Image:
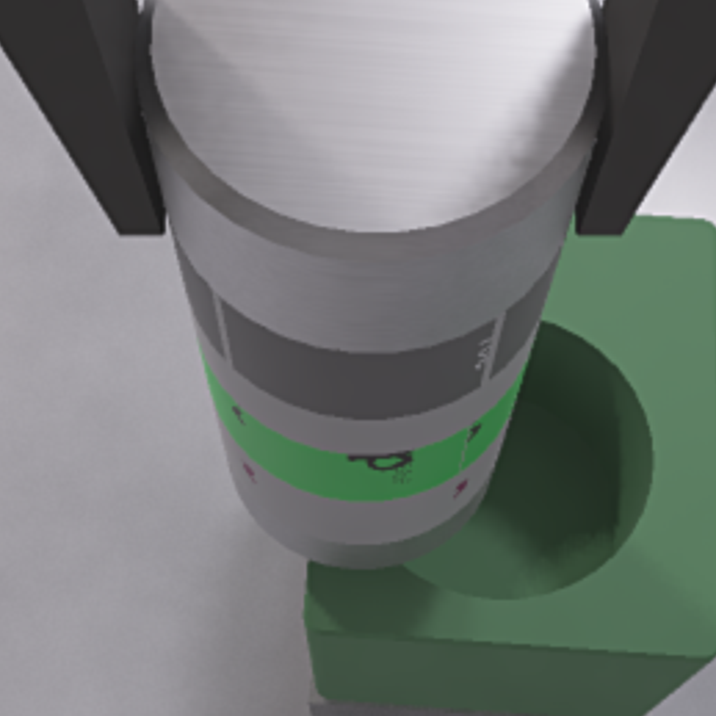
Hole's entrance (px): (499, 451)
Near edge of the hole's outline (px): (480, 597)
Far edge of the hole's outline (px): (516, 314)
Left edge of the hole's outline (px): (346, 430)
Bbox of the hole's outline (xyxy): [345, 313, 652, 599]
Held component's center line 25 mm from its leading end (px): (363, 383)
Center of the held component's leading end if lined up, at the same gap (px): (503, 436)
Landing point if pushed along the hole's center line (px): (361, 460)
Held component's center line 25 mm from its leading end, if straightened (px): (361, 383)
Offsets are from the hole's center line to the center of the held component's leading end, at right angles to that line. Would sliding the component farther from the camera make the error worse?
No
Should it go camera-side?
No.
